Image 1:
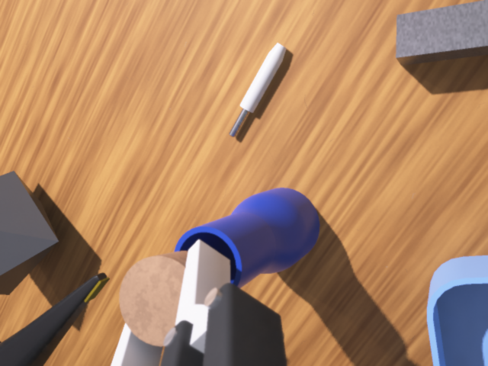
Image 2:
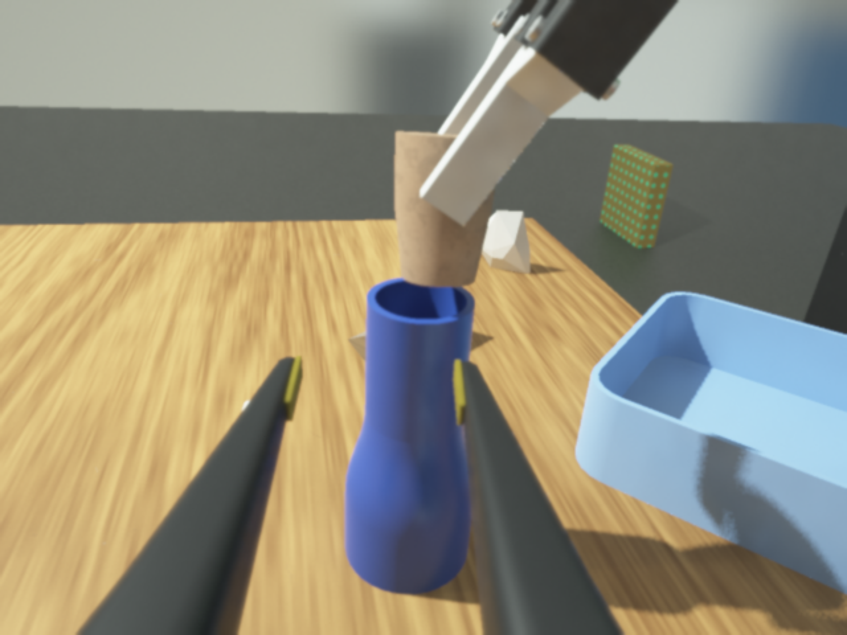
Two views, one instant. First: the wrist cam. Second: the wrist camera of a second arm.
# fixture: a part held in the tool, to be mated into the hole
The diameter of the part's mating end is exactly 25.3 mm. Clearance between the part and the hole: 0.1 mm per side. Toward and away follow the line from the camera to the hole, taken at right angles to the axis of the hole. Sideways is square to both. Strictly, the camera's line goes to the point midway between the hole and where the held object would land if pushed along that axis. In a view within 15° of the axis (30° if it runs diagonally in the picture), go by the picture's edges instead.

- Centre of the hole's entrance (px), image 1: x=206, y=264
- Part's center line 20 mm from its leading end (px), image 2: x=443, y=203
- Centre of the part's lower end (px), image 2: x=438, y=277
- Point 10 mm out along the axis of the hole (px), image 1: x=193, y=271
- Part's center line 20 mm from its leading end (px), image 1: x=182, y=289

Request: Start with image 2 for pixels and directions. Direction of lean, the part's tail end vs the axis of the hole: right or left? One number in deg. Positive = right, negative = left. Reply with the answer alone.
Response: 0

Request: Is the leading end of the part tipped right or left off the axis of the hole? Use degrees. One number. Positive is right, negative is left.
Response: 0

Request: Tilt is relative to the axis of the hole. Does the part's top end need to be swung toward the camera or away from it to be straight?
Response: The top end needs to be swung toward the camera.
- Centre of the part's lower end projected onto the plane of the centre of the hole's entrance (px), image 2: x=436, y=300
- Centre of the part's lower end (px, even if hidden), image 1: x=204, y=278
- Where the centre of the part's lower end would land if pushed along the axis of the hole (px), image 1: x=212, y=274
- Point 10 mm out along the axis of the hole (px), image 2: x=423, y=264
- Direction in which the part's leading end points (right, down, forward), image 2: [-0.06, 0.95, 0.30]
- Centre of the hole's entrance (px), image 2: x=421, y=298
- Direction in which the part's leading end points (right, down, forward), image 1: [0.28, 0.02, 0.96]
